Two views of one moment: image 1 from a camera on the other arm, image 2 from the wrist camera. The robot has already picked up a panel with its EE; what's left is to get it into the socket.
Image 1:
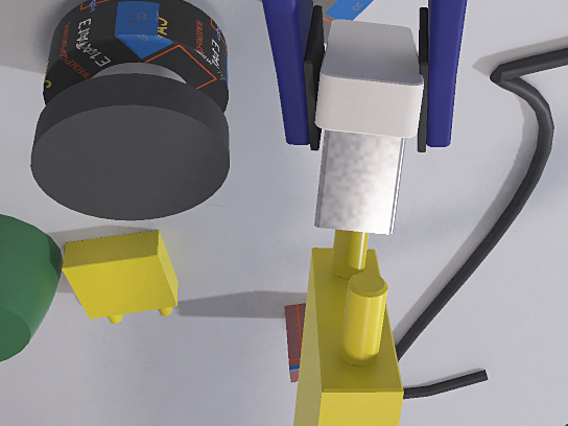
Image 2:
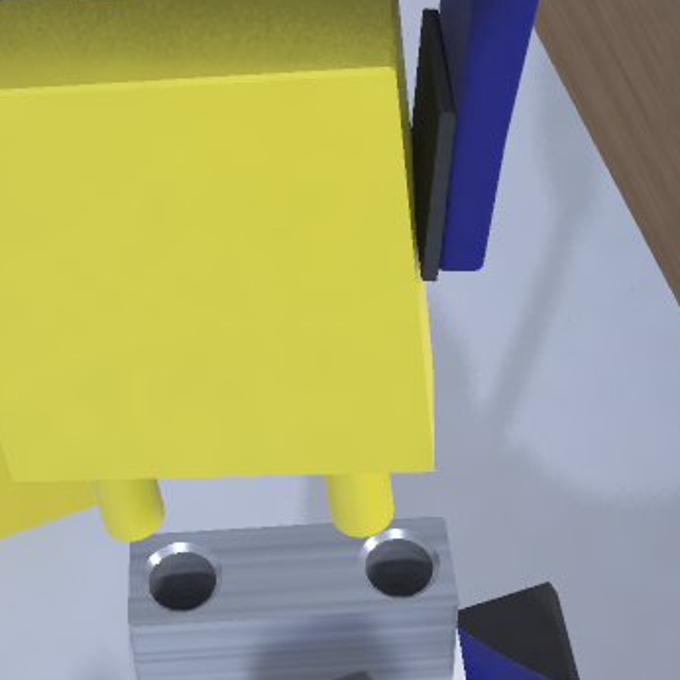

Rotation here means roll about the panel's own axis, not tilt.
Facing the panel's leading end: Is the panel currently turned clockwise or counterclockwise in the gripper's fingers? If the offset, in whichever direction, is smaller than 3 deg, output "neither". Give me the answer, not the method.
counterclockwise

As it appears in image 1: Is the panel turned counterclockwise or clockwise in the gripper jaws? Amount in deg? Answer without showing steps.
counterclockwise, 4 deg

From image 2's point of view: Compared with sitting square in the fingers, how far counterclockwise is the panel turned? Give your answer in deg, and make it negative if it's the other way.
-4

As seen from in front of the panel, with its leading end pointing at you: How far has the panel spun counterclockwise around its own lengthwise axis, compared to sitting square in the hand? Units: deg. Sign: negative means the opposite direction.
4
